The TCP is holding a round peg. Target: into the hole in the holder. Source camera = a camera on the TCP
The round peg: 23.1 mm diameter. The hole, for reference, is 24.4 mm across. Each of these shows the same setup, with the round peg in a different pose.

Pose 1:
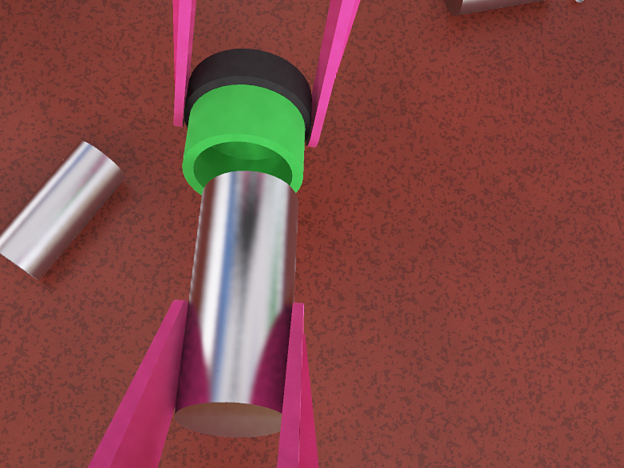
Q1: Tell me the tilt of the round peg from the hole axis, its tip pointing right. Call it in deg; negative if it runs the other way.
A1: 0
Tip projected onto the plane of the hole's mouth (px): x=252, y=173
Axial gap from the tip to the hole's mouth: 8.1 mm

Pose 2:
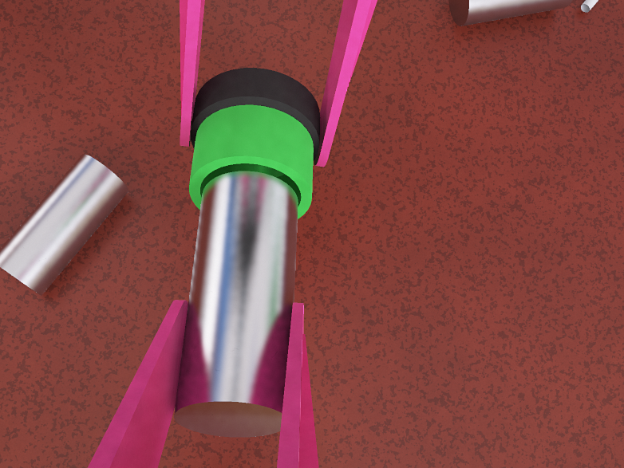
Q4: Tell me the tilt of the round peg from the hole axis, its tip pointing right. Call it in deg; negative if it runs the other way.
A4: 0
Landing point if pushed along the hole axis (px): x=250, y=195
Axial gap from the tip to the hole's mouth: 1.6 mm

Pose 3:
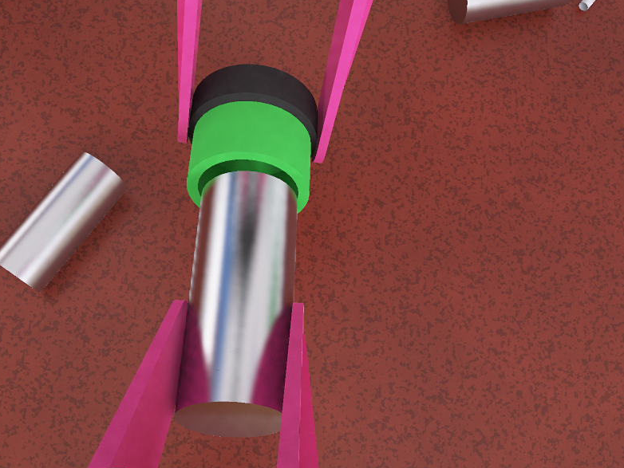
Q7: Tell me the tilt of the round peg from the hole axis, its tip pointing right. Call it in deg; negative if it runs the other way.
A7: 0
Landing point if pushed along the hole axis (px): x=250, y=191
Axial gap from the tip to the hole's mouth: 2.8 mm

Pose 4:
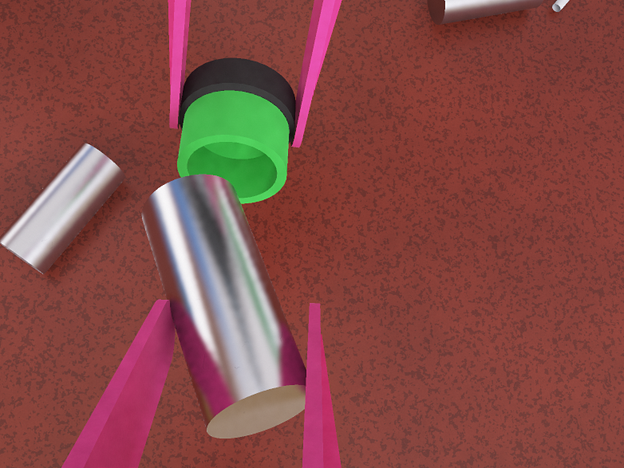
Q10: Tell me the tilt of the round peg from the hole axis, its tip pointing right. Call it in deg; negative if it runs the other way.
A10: -21
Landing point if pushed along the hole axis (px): x=199, y=137
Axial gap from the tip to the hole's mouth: 21.8 mm

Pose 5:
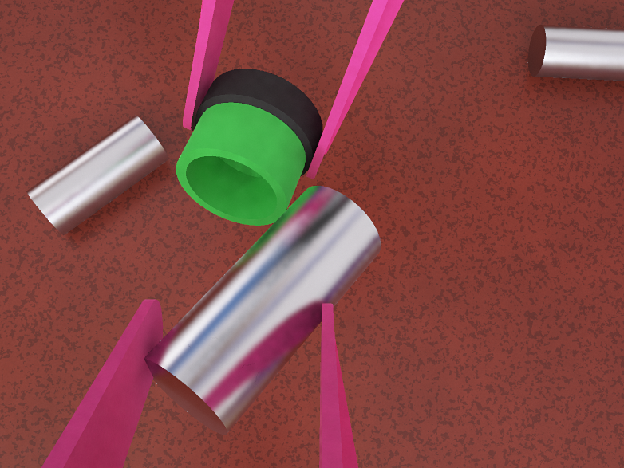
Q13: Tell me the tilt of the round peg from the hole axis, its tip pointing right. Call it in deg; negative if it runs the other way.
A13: 19
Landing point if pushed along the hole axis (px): x=346, y=207
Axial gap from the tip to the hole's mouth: 4.9 mm

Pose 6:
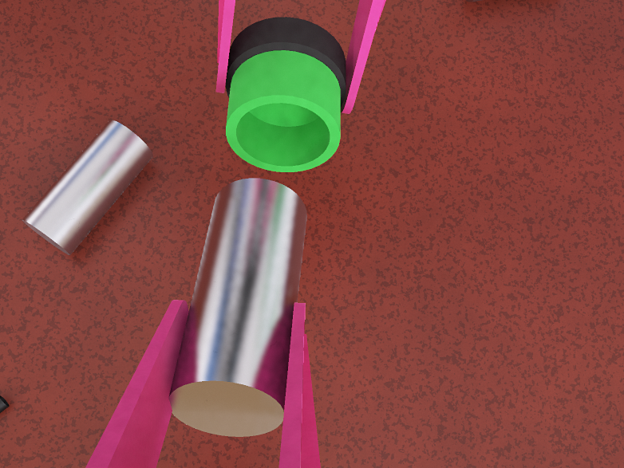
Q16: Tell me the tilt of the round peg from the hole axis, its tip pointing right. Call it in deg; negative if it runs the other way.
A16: 4
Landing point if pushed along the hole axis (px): x=265, y=143
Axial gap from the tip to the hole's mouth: 22.1 mm

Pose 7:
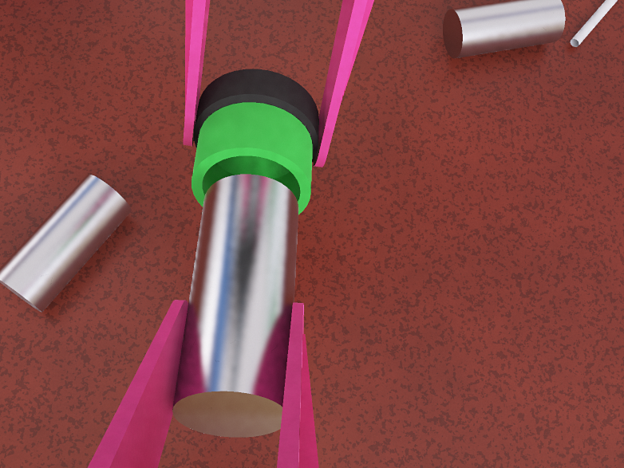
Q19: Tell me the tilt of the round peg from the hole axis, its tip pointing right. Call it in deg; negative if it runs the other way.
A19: 0
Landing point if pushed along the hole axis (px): x=253, y=189
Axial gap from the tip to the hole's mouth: 5.4 mm

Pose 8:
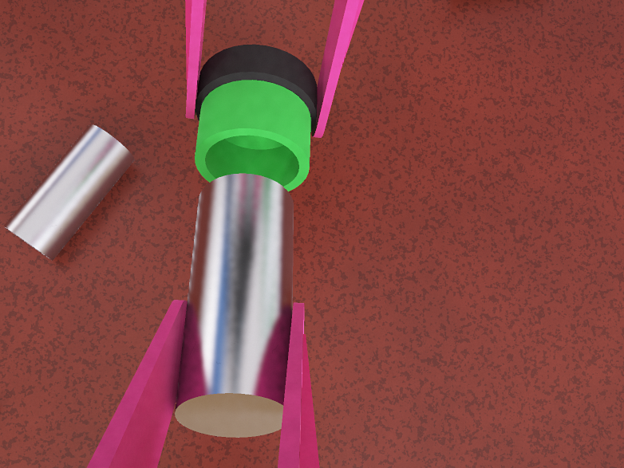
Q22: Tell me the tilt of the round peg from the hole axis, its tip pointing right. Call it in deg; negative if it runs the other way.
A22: -1
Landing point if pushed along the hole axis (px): x=250, y=154
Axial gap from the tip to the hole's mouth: 15.5 mm
